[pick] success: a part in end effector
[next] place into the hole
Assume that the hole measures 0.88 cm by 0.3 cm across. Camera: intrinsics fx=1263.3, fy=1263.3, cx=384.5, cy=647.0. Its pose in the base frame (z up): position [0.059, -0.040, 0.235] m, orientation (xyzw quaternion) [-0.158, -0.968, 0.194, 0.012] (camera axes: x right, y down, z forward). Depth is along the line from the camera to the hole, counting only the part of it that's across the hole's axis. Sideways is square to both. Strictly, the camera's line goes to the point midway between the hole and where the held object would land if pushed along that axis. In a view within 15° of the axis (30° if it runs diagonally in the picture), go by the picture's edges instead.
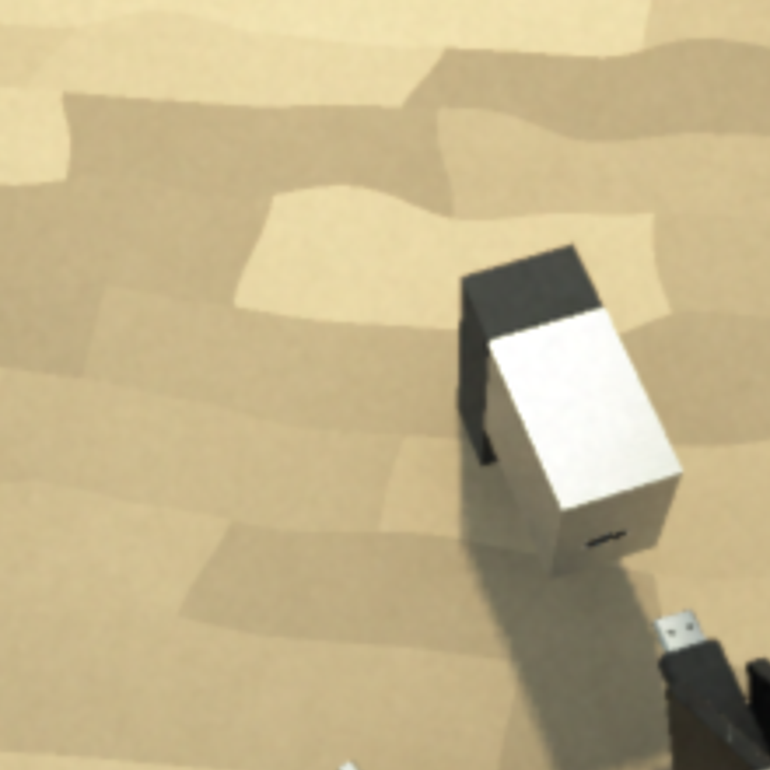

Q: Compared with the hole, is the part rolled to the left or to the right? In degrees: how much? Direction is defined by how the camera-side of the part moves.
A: Hard to tell from this view: somewhere between 1° left and 34° right. A closer look or another angle would help.
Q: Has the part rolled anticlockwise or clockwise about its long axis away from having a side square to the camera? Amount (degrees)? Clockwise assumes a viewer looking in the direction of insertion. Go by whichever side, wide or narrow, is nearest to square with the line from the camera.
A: Hard to tell from this view: probably between 31° clockwise and 4° anticlockwise. A closer look or another angle would help.
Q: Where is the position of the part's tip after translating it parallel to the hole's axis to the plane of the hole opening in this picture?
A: [633, 533]
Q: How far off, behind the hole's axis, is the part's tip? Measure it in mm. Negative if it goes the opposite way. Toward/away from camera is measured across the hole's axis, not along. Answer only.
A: 3.1
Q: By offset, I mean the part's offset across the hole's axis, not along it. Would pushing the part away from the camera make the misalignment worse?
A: Yes
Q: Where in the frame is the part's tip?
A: [671, 616]
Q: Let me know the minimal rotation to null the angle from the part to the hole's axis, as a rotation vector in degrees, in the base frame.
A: [0, 0, 0]
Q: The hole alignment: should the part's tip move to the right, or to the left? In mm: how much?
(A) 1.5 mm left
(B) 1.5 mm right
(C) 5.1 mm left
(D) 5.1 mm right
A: C
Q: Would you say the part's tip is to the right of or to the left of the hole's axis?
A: right
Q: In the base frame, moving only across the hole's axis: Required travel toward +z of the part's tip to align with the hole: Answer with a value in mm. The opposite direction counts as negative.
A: 1.4
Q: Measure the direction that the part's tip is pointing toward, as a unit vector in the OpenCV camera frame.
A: [-0.31, -0.87, 0.37]
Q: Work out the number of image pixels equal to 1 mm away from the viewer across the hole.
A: 2.1
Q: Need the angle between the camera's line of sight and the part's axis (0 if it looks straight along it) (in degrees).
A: 72
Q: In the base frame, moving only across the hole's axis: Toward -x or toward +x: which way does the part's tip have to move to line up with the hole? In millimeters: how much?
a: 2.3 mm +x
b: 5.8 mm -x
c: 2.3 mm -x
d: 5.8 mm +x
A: d
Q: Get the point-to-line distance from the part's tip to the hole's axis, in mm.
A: 5.9
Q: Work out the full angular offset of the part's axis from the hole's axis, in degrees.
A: 0
